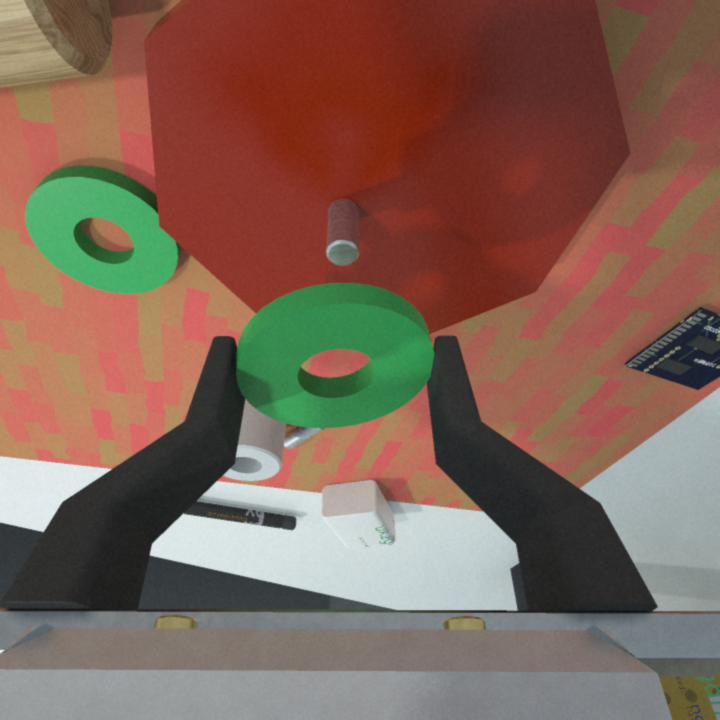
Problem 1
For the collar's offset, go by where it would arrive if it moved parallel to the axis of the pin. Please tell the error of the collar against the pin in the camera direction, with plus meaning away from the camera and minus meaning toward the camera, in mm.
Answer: +5.5 mm
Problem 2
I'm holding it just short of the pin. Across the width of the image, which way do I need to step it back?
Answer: To the right.
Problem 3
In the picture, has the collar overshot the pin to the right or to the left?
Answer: It has overshot to the left.
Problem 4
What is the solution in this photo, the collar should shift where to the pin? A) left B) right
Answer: B
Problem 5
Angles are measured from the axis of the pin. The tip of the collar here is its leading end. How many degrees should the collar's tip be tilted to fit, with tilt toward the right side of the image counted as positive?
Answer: 7°
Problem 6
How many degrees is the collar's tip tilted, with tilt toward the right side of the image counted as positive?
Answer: -7°
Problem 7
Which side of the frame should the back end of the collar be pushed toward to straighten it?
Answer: Left
